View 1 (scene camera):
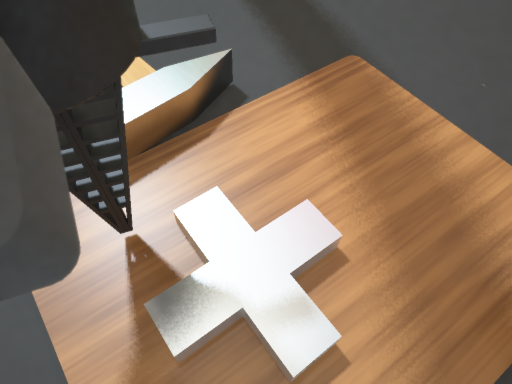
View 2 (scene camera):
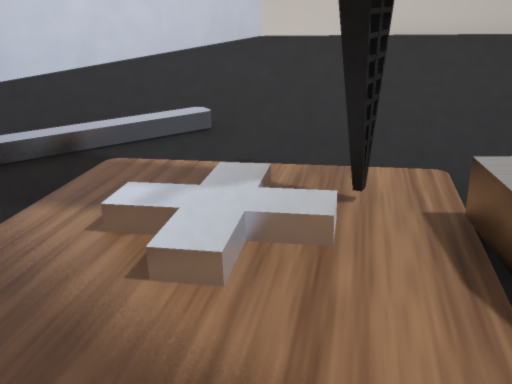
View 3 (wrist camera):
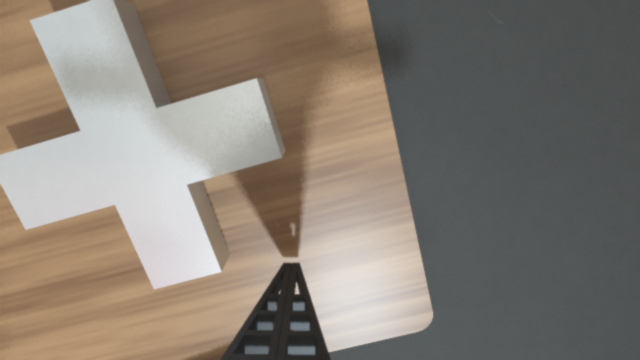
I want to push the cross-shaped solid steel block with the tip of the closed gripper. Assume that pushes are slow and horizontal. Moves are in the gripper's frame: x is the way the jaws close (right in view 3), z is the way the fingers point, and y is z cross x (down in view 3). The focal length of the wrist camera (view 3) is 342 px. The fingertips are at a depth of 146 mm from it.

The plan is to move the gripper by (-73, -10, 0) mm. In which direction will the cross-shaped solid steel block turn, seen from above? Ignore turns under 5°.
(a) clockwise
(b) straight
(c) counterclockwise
a
